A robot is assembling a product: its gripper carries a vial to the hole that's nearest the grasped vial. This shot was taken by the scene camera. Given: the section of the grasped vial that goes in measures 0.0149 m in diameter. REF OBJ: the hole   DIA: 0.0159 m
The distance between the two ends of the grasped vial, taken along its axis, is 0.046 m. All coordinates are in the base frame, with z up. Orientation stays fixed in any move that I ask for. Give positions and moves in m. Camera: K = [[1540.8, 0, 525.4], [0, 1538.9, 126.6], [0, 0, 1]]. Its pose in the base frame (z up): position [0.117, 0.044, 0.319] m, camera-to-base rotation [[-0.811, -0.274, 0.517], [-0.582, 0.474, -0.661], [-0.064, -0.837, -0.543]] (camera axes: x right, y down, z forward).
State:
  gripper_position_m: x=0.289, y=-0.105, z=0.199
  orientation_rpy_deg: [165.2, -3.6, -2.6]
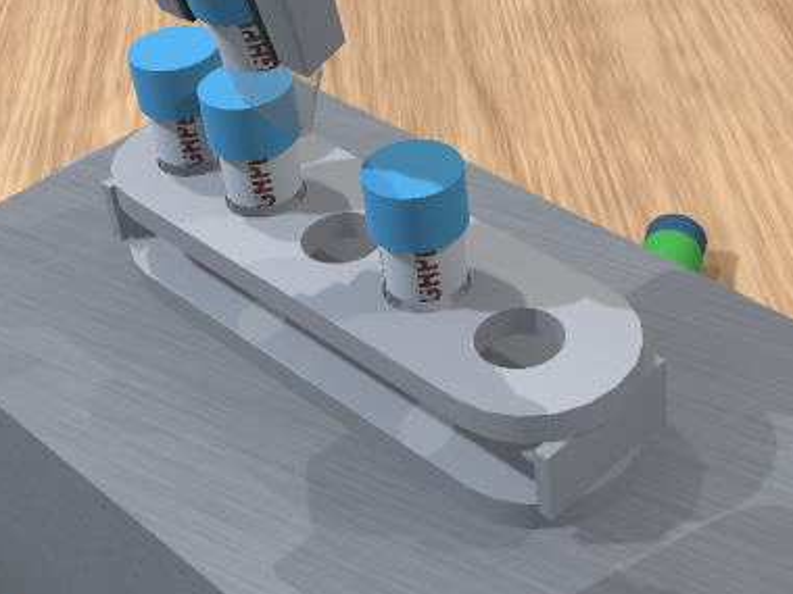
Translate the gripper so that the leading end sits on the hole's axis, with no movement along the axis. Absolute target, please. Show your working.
Now at x=0.289, y=-0.105, z=0.199
Move by x=0.000, y=-0.005, z=0.000
x: 0.289 + 0.000 = 0.289
y: -0.105 - 0.005 = -0.110
z: 0.199 + 0.000 = 0.199
Answer: x=0.289, y=-0.110, z=0.199
